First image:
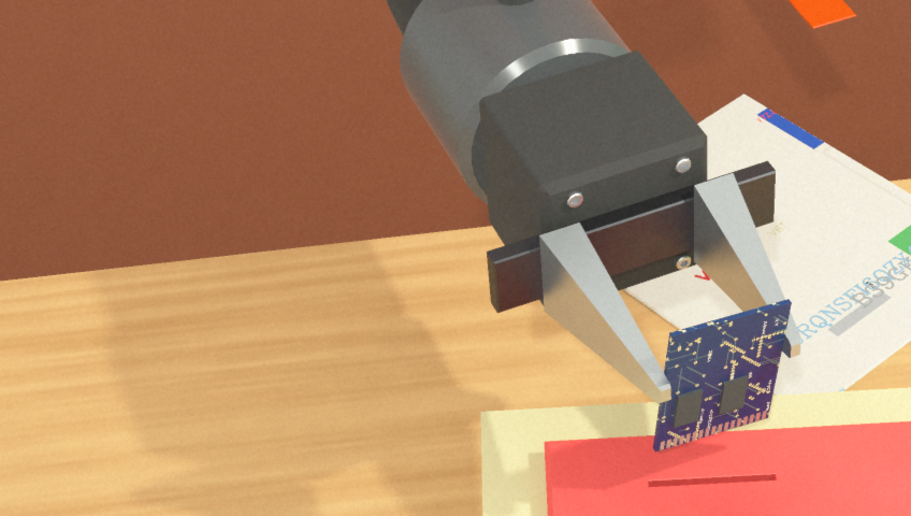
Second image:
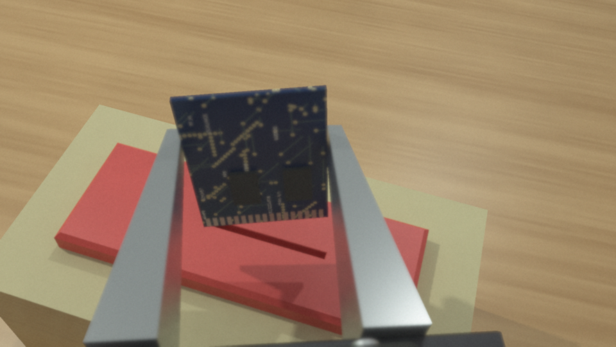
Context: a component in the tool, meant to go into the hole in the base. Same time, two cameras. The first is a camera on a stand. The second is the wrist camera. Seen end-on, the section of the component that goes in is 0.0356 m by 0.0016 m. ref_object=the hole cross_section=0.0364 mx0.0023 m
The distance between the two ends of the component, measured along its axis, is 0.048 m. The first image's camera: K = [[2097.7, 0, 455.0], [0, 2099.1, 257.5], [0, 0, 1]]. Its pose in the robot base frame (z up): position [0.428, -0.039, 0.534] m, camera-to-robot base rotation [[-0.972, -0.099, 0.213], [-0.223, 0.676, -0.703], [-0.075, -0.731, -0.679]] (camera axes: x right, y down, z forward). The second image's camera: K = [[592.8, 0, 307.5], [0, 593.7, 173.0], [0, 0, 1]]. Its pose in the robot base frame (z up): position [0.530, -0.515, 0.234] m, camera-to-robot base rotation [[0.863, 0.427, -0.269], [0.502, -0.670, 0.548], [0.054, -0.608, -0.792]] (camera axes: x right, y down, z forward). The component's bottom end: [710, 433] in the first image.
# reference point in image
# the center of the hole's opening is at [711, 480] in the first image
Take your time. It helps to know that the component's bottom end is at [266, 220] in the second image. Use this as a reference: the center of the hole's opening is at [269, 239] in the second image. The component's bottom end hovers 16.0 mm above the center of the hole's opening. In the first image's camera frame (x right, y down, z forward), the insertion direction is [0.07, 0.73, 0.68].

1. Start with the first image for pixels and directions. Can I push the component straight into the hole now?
No. Swing the component's rear end 6.0° to the left, pivoting on its bottom. Turn it 21.3° clockwise, as seen from its rear end. Move the component 3.4 mm toward the viewer. Then push it straight in.
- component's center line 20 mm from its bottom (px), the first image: [719, 386]
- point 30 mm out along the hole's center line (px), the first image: [712, 408]
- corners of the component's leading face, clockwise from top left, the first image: [652, 448], [765, 414], [768, 418], [655, 452]
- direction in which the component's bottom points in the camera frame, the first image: [-0.03, 0.70, 0.71]
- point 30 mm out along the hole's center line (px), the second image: [269, 182]
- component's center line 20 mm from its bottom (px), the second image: [259, 174]
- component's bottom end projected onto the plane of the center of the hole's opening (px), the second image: [266, 248]
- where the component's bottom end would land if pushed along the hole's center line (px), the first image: [710, 471]
